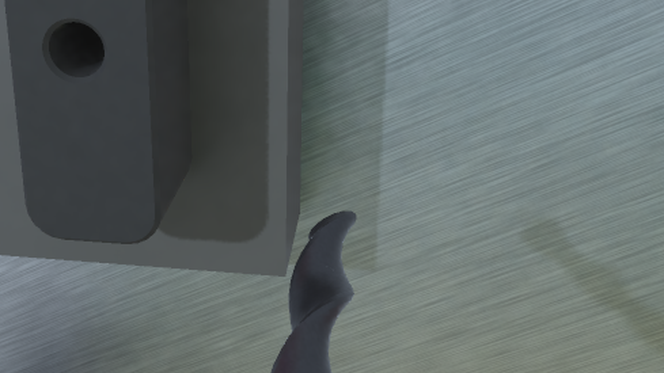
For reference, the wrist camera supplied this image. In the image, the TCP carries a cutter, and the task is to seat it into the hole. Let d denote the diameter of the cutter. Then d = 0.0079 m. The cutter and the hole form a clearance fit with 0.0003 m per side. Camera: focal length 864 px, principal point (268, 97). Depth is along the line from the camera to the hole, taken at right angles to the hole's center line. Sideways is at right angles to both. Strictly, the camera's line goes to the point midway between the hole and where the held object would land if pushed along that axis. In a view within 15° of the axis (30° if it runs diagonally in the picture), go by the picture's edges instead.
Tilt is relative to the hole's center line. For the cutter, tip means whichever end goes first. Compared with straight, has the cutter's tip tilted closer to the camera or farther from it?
Closer to the camera.
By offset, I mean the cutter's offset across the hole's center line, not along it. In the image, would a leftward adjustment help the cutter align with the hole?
Yes
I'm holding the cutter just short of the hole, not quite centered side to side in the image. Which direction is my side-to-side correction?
Leftward.
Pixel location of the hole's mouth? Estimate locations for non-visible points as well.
(74, 51)
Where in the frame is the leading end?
(332, 227)
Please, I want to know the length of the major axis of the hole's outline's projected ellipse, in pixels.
59
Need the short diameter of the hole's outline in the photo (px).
52
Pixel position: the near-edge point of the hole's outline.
(86, 27)
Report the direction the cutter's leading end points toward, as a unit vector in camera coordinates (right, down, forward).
[0.15, -0.36, 0.92]
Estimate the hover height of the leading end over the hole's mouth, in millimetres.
11
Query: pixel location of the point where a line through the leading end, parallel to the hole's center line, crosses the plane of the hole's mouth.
(337, 191)
